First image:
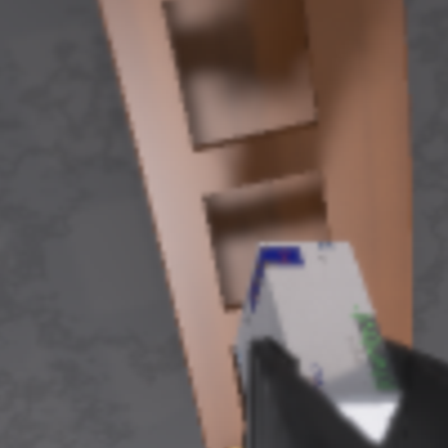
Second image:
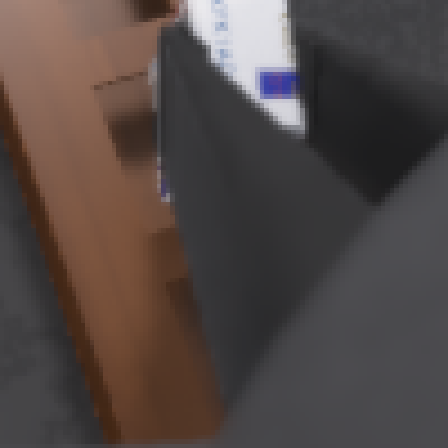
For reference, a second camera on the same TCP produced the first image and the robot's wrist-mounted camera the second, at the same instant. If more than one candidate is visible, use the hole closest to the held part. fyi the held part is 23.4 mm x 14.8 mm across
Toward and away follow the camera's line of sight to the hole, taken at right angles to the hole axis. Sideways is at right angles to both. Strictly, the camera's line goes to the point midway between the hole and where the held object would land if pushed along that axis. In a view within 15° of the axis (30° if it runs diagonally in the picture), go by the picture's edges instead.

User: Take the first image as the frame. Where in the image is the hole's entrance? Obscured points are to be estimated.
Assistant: (271, 245)

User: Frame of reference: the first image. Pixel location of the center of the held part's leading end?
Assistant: (288, 290)

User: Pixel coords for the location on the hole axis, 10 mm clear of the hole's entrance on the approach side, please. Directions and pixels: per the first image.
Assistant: (283, 285)

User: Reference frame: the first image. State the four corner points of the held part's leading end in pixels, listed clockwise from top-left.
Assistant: (262, 242), (340, 242), (312, 334), (239, 335)

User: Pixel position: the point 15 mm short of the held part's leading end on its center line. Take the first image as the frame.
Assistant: (308, 359)

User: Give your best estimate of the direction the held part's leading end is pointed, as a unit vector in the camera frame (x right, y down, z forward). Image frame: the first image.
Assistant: [-0.03, -0.72, 0.69]

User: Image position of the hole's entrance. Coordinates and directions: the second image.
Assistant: (171, 142)

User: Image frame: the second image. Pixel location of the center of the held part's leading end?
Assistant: (197, 135)

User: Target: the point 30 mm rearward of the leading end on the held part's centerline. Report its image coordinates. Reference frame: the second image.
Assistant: (242, 63)

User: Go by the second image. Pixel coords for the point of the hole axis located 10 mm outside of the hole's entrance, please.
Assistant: (183, 123)

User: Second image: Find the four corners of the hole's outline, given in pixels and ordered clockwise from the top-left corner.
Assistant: (91, 86), (194, 56), (252, 199), (146, 234)

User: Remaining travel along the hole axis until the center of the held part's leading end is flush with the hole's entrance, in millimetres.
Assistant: 15.2 mm

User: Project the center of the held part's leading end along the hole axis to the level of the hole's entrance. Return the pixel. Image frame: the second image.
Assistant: (178, 163)

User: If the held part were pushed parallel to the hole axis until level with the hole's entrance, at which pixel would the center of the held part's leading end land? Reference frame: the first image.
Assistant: (270, 227)

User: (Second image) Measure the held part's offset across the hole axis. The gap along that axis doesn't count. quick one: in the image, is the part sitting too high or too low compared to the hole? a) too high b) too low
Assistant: b

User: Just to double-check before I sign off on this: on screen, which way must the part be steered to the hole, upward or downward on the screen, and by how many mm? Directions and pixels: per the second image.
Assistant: Upward, 4.0 mm

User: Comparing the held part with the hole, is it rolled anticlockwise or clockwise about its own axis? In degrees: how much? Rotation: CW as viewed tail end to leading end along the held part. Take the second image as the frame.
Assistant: clockwise, 16 deg

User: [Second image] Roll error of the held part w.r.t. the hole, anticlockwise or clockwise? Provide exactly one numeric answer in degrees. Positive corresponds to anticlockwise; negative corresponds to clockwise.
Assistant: -16

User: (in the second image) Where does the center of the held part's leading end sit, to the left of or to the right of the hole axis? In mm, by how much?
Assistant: right, 1.0 mm
